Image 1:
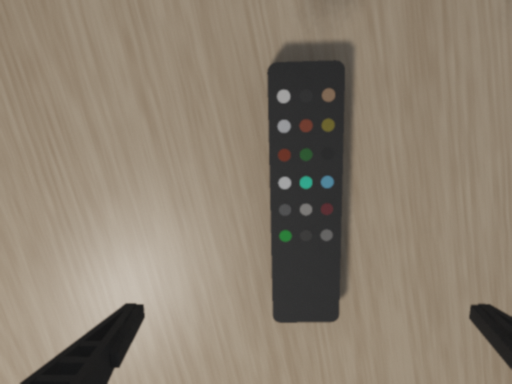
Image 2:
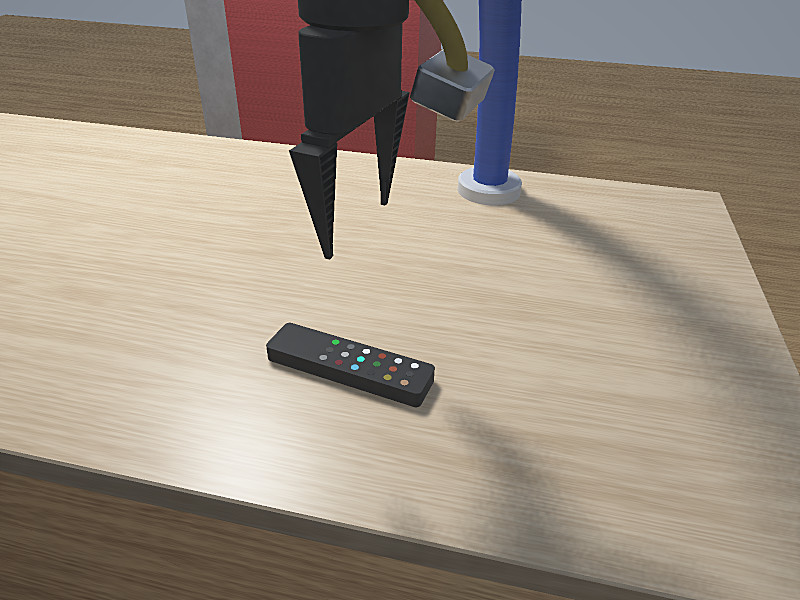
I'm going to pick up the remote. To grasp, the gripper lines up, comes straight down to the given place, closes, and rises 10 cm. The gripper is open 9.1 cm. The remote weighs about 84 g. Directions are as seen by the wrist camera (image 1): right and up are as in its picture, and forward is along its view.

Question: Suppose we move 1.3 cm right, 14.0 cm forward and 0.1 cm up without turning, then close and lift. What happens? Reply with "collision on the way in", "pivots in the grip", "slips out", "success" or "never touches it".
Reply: success

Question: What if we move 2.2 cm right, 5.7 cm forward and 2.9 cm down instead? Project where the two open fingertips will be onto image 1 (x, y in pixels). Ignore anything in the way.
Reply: (231, 342) and (452, 343)

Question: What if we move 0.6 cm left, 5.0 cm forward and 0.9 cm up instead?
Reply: (161, 253) and (389, 253)
